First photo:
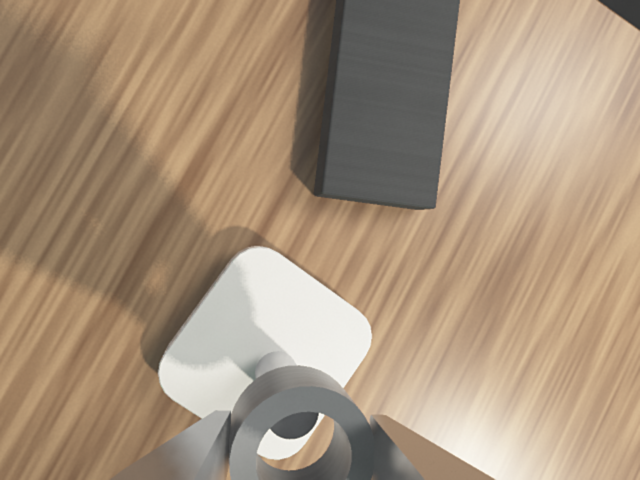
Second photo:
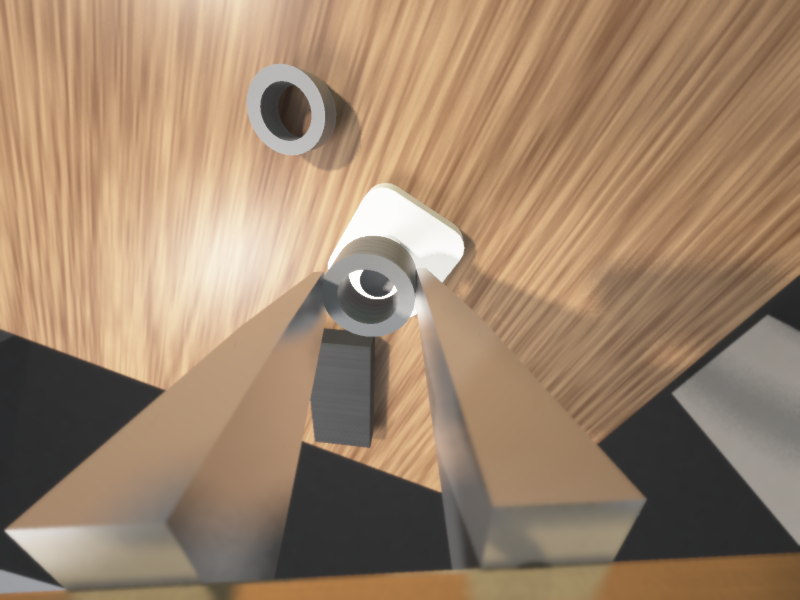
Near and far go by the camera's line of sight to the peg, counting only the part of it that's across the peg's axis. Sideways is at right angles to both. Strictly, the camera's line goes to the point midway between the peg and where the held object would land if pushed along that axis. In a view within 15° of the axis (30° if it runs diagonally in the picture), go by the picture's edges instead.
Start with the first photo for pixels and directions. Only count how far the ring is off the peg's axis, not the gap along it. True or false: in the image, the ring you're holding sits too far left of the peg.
True
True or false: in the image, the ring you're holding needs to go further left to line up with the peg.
False
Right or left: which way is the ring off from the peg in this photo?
It's off to the left.
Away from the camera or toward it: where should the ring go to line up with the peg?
Toward it
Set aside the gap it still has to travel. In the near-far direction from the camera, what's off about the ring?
It's too far from the camera.
